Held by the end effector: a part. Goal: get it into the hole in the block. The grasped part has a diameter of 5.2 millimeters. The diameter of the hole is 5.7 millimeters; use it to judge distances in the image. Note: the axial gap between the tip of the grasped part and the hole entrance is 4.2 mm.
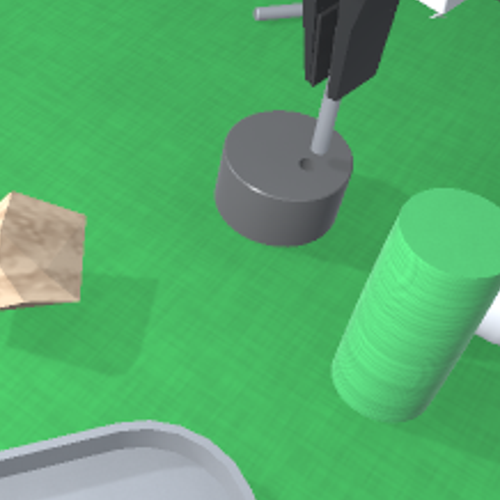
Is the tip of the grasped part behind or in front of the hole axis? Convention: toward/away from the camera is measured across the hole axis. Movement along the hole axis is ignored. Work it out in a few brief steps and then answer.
Tip at [319, 149], hole at [307, 164]
Gap along the axis ≈ 4.2 mm
Pushed straight in, it lands at [316, 159]
Its miss has a component of 7.2 px away from the viewer
Scale that way ≈ 2.2 px/mm
Offset = 7.2 / 2.2 = 3.3 mm
=> Behind
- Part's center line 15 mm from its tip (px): [328, 112]
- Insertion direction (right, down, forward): [-0.03, 0.61, 0.79]
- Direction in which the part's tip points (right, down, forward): [0.00, 0.63, 0.78]
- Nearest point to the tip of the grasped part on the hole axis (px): [310, 154]
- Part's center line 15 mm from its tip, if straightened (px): [330, 112]
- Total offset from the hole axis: 3.8 mm
